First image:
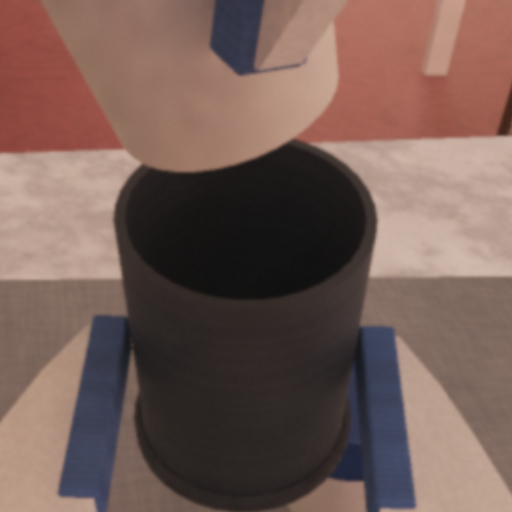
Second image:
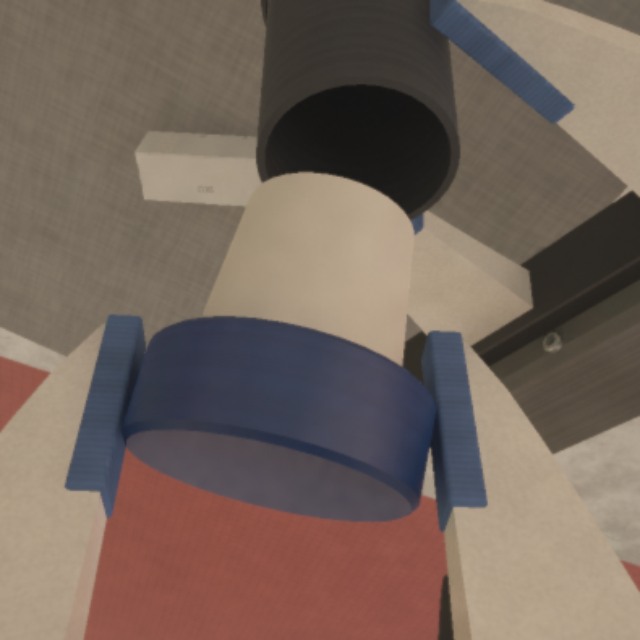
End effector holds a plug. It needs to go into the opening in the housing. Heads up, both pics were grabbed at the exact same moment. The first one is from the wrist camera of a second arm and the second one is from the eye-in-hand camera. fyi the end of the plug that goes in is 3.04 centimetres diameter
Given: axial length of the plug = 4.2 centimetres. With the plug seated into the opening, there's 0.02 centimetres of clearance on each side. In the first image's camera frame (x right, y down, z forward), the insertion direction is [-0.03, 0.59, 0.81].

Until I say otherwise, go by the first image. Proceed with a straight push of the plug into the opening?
Not yet. Swing the plug's rear end 16° right and 3° to the near side, pivoting on its leading end. Move the plug 2.5 mm right and 3.5 mm to the near side. Then push it straight in.
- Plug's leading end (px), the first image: [226, 99]
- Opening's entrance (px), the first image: [246, 212]
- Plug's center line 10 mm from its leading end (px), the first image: [200, 16]
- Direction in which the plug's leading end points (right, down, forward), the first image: [0.25, 0.60, 0.76]
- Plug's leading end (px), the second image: [330, 225]
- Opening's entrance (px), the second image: [357, 162]
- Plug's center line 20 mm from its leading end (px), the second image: [302, 339]
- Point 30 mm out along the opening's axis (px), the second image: [358, 307]
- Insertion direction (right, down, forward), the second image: [0.02, -0.86, 0.51]
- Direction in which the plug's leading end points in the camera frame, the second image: [0.22, -0.92, 0.32]
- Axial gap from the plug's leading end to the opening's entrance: 13.9 mm
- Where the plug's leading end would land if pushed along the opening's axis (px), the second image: [331, 162]
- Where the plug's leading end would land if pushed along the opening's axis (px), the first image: [226, 194]
